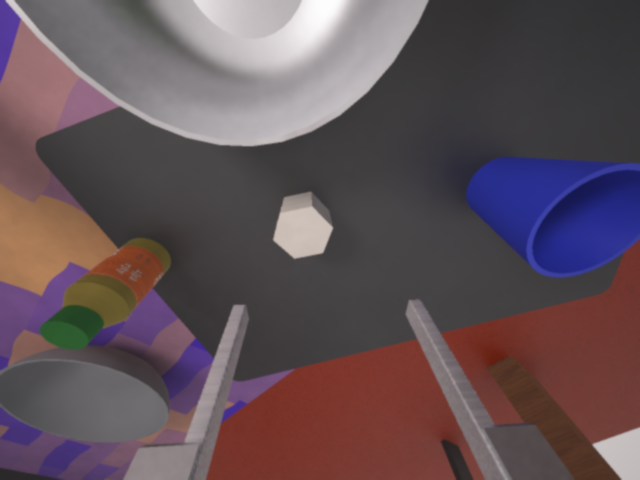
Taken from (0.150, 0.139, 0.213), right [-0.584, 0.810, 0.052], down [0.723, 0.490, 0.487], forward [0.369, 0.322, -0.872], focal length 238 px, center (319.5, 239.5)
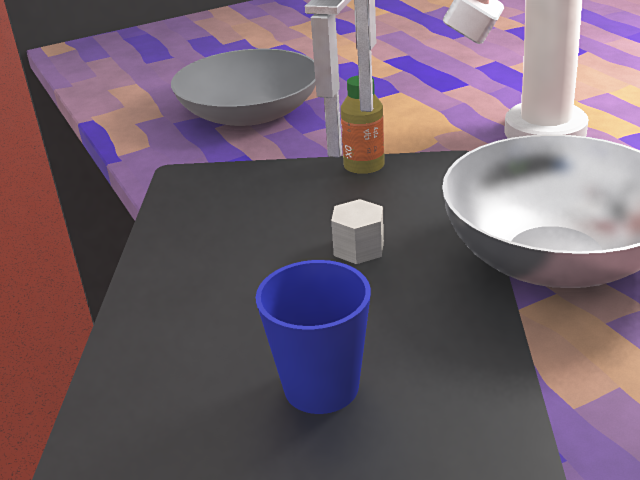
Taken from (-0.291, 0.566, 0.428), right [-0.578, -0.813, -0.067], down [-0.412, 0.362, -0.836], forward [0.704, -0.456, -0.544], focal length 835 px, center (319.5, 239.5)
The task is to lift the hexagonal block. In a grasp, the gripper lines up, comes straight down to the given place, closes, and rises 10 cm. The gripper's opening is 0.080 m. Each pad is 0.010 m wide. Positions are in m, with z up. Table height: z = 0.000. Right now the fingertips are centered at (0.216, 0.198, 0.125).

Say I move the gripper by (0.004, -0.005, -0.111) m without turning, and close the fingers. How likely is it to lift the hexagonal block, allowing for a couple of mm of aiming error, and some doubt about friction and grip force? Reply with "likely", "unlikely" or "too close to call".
likely

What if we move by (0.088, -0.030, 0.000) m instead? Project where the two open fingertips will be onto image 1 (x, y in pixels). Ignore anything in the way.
(132, 381) and (268, 375)

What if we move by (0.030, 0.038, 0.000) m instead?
(282, 366) and (414, 360)

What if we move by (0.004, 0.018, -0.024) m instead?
(279, 296) and (407, 293)

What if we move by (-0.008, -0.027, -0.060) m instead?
(236, 219) and (355, 218)
